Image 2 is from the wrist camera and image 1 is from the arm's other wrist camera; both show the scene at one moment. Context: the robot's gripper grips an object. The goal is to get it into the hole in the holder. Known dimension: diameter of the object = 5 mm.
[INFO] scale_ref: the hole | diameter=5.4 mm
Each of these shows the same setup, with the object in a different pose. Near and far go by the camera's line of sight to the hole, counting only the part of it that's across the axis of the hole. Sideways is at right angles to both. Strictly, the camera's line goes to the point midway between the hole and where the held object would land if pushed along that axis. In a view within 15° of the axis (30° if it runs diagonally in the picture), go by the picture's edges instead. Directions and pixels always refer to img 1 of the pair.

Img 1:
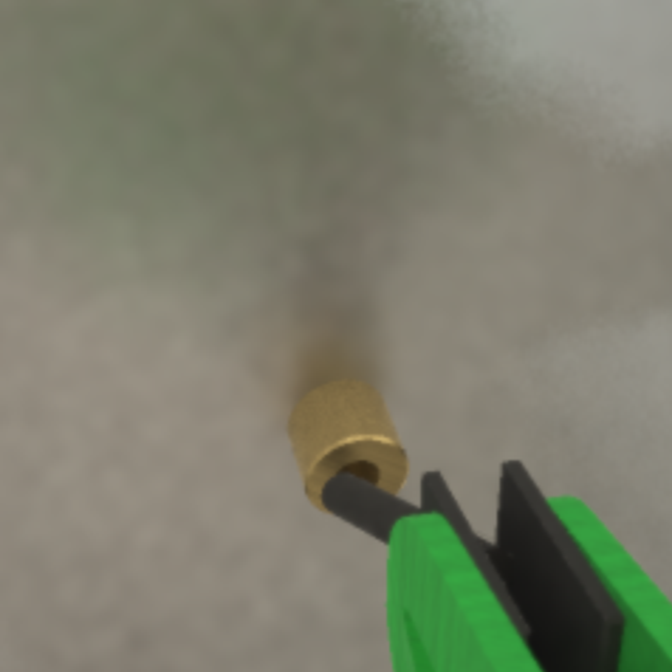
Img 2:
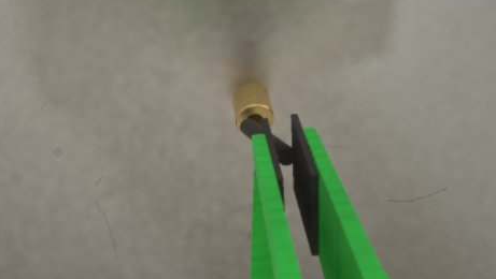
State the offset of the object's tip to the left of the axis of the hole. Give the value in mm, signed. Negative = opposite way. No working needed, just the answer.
2.3
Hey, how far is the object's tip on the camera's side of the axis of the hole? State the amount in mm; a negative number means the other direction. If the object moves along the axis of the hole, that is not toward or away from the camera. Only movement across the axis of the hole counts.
1.6

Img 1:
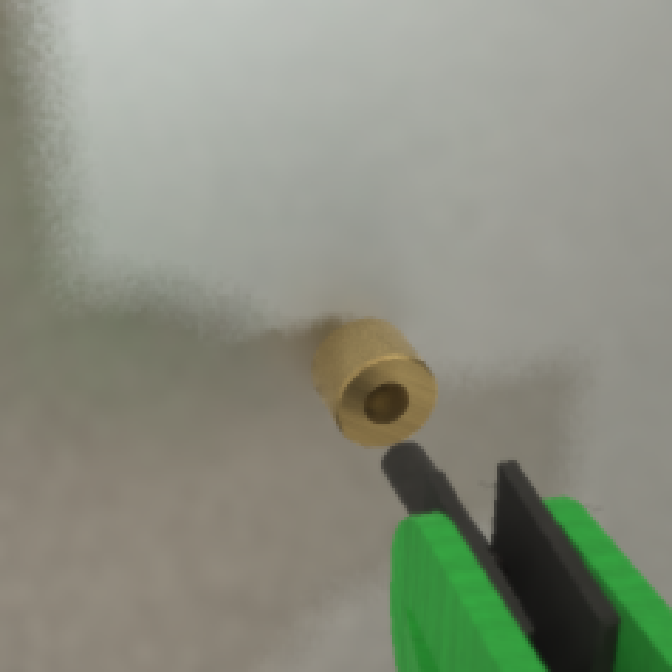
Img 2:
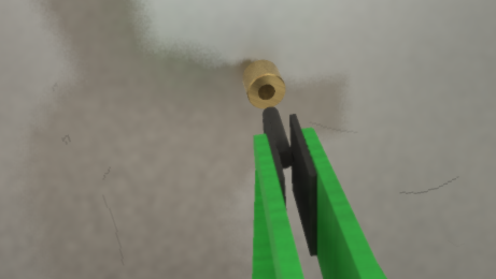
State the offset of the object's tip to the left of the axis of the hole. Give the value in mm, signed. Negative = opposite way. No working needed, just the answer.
1.9
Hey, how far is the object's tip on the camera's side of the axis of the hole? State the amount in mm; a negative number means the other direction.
-2.5

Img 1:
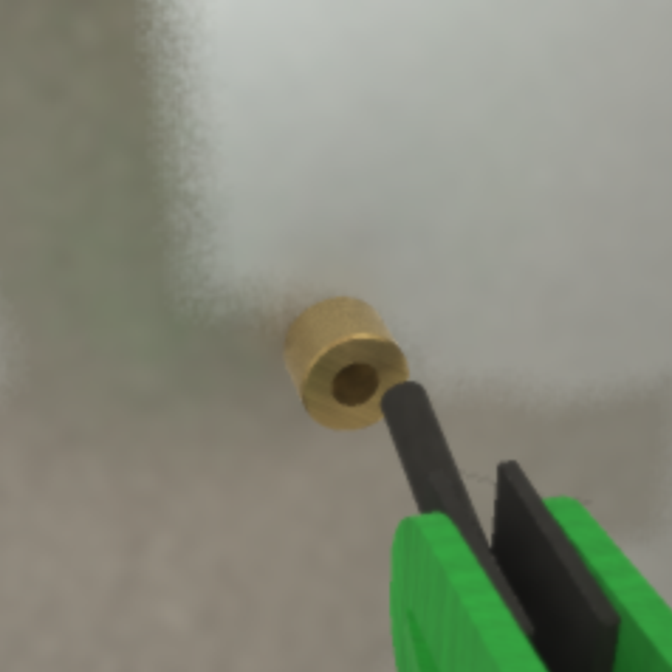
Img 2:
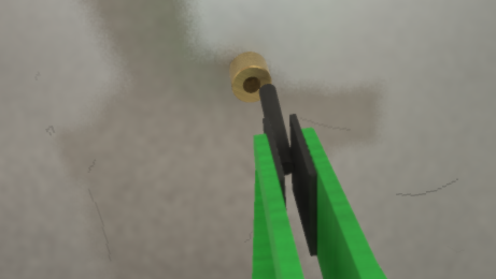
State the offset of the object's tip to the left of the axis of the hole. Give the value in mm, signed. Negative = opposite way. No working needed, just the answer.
-3.7
